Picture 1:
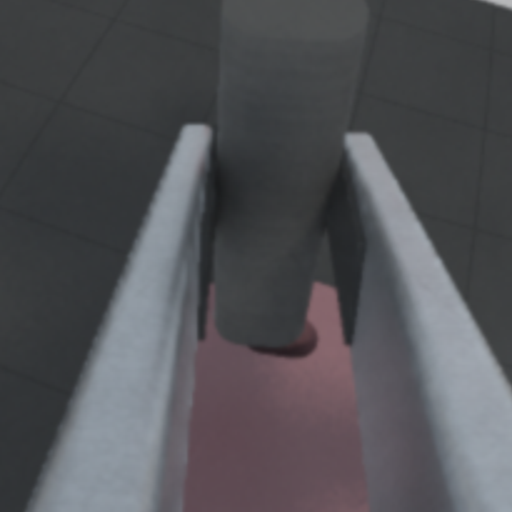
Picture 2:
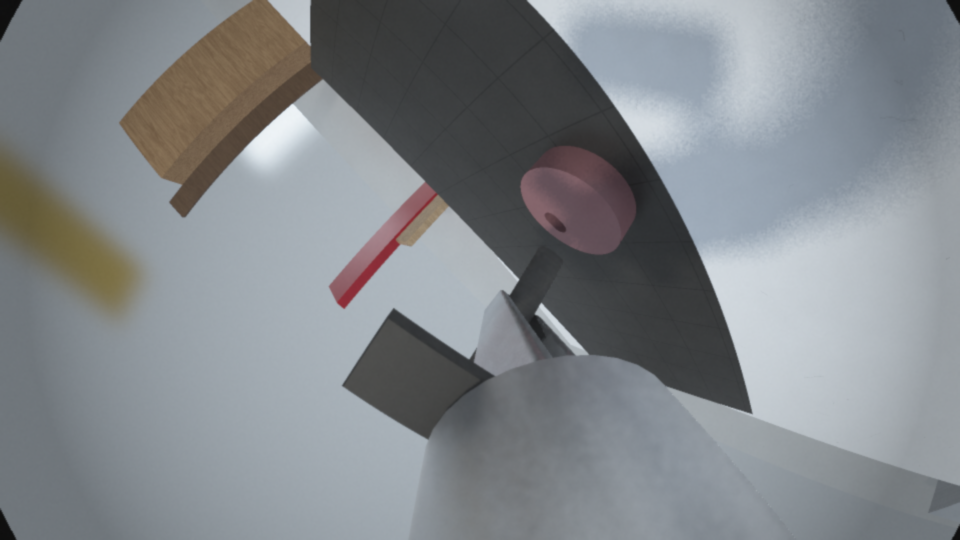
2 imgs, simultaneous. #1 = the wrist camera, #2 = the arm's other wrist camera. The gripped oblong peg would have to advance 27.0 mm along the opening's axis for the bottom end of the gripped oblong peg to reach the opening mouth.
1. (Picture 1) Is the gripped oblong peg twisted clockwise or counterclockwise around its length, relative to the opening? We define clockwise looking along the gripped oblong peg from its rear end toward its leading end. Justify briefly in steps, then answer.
Across its leading end, its midline runs from (214, 318) to (304, 322)
Matched to the opening, that would run from (215, 314) to (304, 325)
So it's rolled about 4° counterclockwise
=> counterclockwise
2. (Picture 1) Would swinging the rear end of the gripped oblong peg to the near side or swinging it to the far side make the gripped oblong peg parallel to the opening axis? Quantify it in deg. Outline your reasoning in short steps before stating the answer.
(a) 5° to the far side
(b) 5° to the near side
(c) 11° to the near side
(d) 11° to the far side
Leading end at (259, 320)
50 mm back along its center line: (275, 186)
If it were straight, that would be at (302, 174)
The difference has a component of 18.2 px to the near side
At about 4.45 px/mm, that's 18.2 / 4.45 = 4.1 mm
Its rear end leans asin(4.1 / 50) = 5° that way, so its leading end points to the far side
=> a
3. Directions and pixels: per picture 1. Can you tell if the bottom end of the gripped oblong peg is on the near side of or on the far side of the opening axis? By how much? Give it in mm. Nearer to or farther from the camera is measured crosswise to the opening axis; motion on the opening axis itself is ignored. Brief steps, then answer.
Picture 1: leading end at (259, 320), opening at (279, 334)
Picture 2: leading end at (551, 255), opening at (555, 222)
Let g be the gap along the axis, d the offset away from picture 1's camera, and s the offset to the right in picture 1
s ≈ -5.4 mm
In picture 1 it looks 1.6 mm out along the axis: 0.51 g + 0.86 d + 0.02 s = 1.6
In picture 2 it looks 18.6 mm out along the axis: 0.87 g + 0.44 d - 0.21 s = 18.6
Solving: g = 27.2 mm, d = -14.2 mm
=> near side, 14.2 mm
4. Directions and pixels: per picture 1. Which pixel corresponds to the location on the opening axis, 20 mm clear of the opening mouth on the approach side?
(293, 293)
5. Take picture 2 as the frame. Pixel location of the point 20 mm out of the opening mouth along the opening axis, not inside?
(539, 242)
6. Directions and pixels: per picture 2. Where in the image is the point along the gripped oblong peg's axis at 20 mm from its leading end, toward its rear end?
(536, 279)
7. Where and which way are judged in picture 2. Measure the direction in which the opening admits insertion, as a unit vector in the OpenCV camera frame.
[0.61, -0.75, 0.25]
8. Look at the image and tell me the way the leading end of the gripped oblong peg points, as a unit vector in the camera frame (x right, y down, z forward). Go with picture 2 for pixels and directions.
[0.53, -0.80, 0.29]
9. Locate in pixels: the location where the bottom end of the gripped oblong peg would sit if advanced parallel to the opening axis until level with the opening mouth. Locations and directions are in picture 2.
(572, 226)
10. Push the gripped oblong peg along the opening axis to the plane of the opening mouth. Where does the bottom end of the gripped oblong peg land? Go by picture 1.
(243, 374)
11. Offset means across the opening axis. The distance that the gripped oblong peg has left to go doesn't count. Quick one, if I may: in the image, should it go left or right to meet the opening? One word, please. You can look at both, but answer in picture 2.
left
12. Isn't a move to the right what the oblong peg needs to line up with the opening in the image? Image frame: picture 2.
No
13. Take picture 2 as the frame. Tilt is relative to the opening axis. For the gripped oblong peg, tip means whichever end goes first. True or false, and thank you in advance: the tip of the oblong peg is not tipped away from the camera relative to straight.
False
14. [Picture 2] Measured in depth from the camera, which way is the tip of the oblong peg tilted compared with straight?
Away from the camera
